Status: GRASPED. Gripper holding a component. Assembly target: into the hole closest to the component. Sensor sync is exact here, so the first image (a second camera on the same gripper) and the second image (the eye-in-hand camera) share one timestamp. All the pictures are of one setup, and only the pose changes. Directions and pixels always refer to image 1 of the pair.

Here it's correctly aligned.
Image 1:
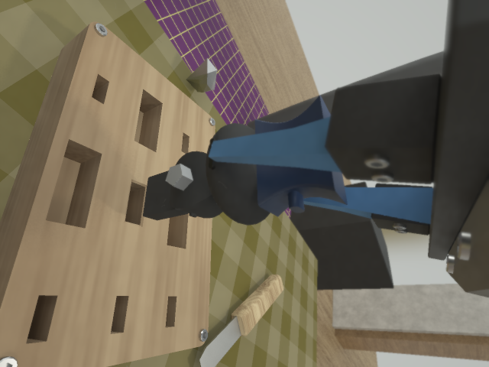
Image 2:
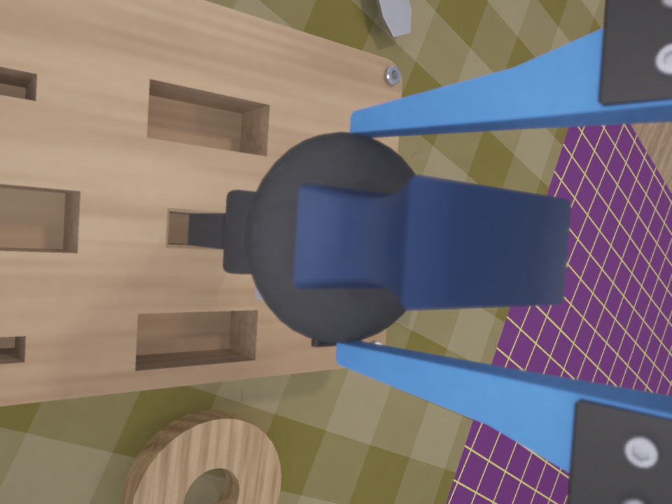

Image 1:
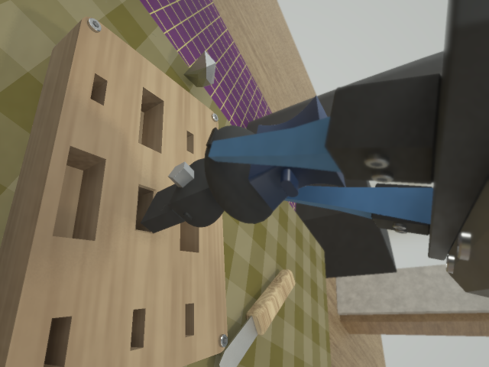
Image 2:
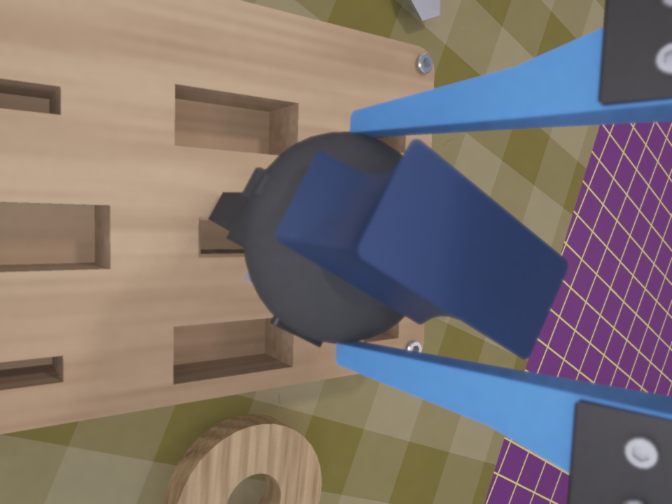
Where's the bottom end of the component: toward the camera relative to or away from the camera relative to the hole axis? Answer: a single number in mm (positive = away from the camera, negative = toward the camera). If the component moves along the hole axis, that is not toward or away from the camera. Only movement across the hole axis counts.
+2.8
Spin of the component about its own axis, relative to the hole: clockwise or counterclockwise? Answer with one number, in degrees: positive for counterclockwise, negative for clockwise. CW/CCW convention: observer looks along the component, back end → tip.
-28.0
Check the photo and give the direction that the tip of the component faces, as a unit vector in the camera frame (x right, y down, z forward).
[-0.81, 0.34, 0.48]

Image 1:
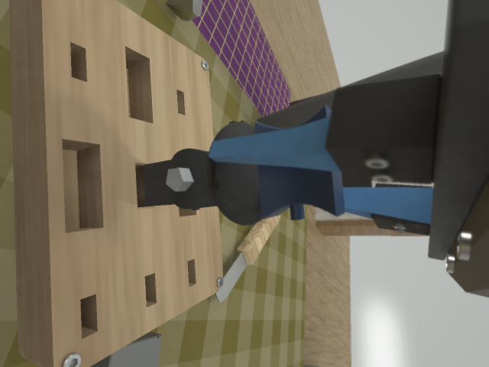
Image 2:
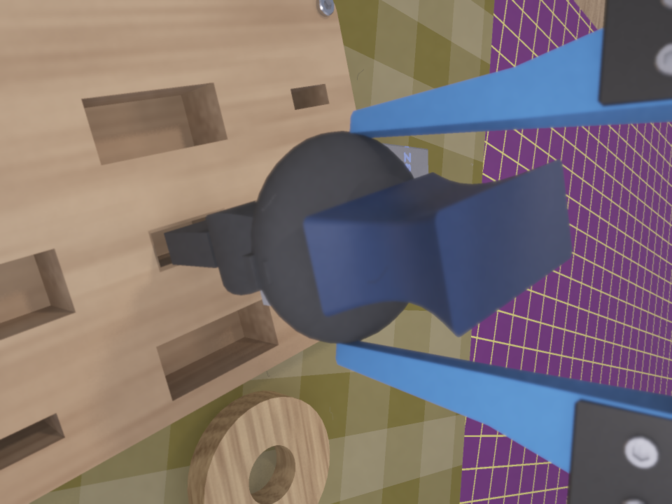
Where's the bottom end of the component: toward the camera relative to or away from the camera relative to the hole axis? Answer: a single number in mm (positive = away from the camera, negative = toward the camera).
+0.3
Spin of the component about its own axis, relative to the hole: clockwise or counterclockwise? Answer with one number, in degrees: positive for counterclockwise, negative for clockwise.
0.0
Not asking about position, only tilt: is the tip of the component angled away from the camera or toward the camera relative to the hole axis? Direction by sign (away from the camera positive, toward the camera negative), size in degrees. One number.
+0.1
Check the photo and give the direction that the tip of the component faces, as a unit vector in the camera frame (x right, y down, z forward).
[-0.86, 0.09, 0.51]
